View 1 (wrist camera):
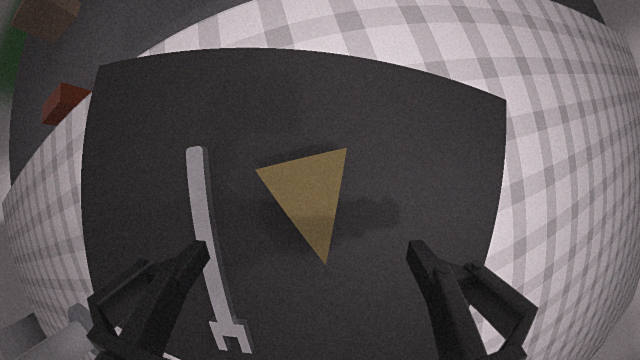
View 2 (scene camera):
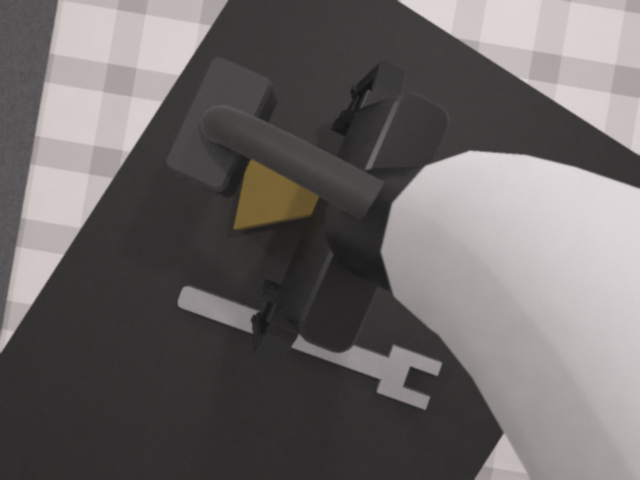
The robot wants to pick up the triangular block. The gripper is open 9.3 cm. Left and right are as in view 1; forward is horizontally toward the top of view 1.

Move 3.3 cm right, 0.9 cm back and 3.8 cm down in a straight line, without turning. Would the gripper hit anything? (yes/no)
no
